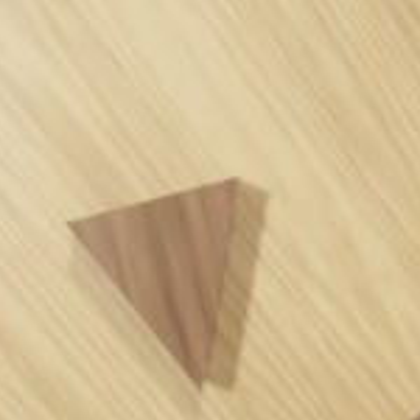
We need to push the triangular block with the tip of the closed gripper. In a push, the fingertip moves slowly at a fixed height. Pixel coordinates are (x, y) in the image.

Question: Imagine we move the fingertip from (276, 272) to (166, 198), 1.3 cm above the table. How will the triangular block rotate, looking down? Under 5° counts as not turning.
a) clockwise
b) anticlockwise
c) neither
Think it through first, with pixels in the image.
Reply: In the image, it goes mostly left.
The center of mass is at (169, 264).
The push's line passes above the center of mass.
Pushing left, above the center of mass, turns it counterclockwise.
Answer: b
